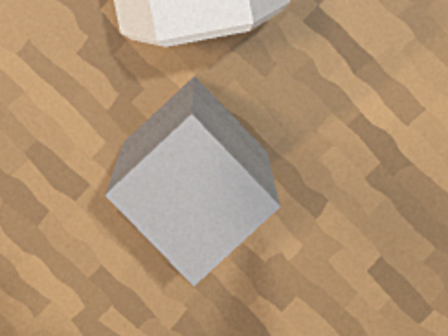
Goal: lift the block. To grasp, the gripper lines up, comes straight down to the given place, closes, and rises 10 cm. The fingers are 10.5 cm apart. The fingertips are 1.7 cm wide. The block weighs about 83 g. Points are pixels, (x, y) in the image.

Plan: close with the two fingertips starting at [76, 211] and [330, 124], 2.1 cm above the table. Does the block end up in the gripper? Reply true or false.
true
